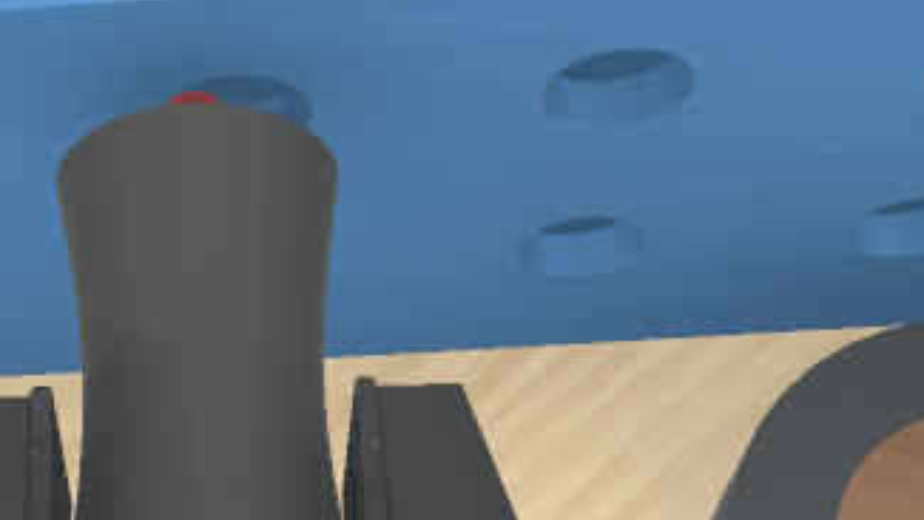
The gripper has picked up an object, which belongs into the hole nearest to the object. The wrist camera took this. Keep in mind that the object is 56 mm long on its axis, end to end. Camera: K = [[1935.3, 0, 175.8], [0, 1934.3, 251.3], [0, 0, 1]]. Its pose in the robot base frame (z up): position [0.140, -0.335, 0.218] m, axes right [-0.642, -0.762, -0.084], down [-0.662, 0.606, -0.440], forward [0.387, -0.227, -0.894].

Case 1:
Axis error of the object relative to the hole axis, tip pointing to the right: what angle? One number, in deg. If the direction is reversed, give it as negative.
0
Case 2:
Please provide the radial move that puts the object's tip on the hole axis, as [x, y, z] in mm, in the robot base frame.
[-1.8, -2.3, -1.8]
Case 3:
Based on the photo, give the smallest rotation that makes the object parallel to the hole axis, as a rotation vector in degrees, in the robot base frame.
[-3, -4, 0]
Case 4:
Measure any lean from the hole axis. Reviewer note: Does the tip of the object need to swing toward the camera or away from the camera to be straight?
The tip needs to swing 5° toward the camera.
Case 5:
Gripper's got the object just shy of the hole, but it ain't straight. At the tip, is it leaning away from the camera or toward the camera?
Away
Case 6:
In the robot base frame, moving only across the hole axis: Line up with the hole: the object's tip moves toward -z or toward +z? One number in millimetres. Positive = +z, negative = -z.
-2
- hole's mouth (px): (236, 114)
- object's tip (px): (195, 108)
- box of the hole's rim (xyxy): [162, 75, 311, 151]
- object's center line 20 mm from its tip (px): (202, 352)
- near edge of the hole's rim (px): (235, 75)
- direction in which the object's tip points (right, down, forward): [-0.02, -0.86, 0.52]
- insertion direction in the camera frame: [-0.03, -0.90, 0.44]
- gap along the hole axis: 0 mm
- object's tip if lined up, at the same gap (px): (237, 118)
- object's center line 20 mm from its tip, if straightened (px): (204, 363)
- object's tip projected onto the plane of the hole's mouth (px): (195, 104)
